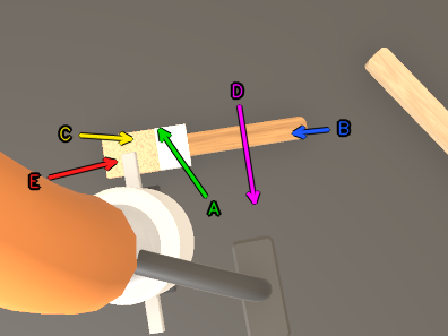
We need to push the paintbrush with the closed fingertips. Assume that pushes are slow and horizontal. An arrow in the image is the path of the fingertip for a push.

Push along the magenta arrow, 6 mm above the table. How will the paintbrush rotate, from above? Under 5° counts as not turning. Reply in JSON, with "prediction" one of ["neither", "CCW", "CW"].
{"prediction": "CW"}
